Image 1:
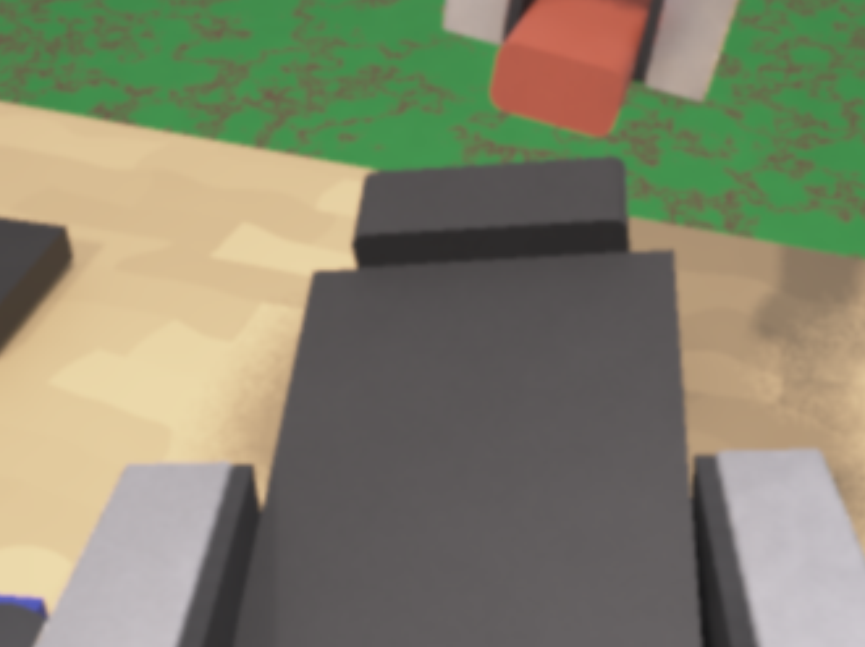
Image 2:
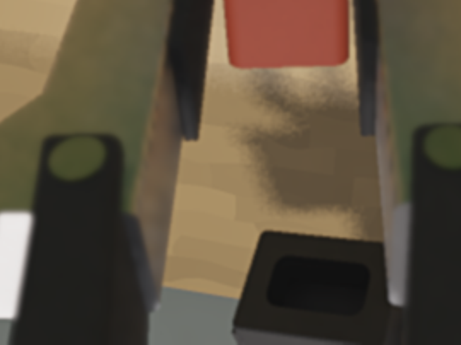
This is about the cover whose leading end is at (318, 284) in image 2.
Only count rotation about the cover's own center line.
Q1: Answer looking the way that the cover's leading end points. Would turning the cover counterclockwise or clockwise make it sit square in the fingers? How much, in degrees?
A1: 4° clockwise

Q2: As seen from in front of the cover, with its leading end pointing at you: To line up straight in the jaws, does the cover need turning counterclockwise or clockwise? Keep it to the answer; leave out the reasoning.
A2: Counterclockwise

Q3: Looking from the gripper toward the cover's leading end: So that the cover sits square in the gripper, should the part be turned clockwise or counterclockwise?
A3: Clockwise

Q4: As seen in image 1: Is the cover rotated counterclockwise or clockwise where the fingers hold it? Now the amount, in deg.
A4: 4° counterclockwise
